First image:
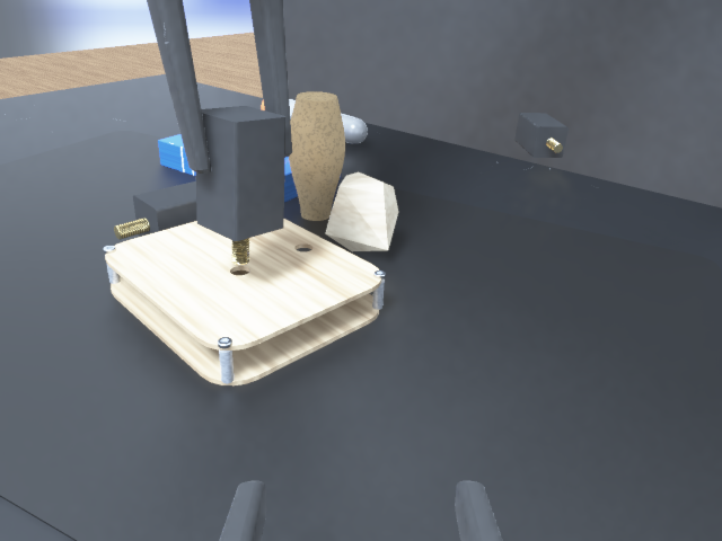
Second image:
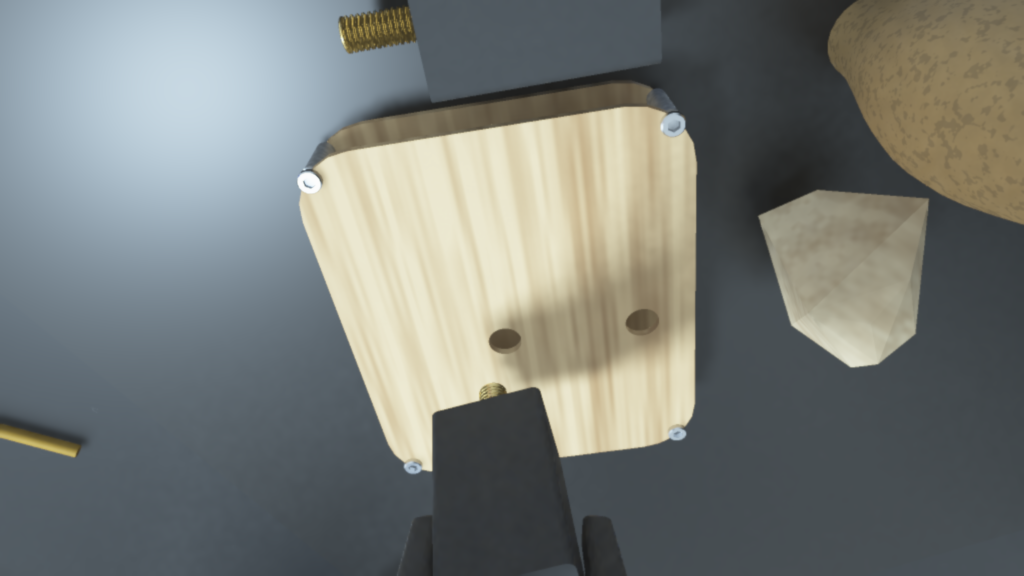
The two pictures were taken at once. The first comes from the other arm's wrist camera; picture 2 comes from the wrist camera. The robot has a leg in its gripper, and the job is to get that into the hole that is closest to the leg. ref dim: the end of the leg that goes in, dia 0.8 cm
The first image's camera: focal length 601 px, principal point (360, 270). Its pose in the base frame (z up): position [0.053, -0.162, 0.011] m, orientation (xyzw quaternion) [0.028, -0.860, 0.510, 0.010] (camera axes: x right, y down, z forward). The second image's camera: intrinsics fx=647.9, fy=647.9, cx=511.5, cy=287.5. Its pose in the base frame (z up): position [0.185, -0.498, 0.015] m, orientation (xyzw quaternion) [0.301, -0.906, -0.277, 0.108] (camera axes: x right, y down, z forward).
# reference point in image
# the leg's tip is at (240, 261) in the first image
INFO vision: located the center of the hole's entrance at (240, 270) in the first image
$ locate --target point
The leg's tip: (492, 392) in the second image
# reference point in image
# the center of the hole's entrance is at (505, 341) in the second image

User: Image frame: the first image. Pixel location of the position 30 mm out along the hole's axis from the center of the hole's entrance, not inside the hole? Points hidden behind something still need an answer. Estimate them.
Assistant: (236, 211)

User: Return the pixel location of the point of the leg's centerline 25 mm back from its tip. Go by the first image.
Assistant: (240, 208)

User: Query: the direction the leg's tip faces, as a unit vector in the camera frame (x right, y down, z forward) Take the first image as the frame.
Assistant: [-0.08, 0.91, 0.41]

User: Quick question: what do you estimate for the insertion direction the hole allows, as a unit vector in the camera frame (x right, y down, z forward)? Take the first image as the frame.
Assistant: [-0.05, 0.88, 0.48]

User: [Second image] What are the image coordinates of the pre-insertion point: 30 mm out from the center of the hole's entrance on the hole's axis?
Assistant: (507, 420)

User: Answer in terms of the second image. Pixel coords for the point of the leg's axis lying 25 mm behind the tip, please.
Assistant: (500, 461)

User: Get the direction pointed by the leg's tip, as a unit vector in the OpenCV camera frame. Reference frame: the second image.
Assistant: [-0.10, -0.53, 0.84]

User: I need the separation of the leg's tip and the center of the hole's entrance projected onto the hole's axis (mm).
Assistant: 10

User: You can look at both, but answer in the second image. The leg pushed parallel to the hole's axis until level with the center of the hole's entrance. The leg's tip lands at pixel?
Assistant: (492, 367)

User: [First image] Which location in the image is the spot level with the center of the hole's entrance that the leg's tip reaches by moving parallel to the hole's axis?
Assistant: (241, 281)

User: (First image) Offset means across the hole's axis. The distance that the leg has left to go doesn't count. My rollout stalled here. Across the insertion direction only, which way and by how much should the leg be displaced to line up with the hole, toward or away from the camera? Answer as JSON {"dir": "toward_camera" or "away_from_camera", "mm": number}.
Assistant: {"dir": "away_from_camera", "mm": 10}

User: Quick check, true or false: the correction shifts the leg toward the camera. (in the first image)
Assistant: False

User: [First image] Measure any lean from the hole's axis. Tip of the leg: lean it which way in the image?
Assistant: Right

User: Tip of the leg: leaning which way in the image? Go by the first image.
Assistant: Left

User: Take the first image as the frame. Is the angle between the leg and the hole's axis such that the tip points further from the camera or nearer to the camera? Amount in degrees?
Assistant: 3.9 degrees nearer

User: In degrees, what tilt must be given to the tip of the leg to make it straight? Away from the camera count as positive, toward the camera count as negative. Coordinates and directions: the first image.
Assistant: +3.9°

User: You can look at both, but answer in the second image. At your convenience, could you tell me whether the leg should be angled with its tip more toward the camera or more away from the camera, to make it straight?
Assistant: Toward

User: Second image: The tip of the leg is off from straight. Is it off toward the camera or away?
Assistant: away
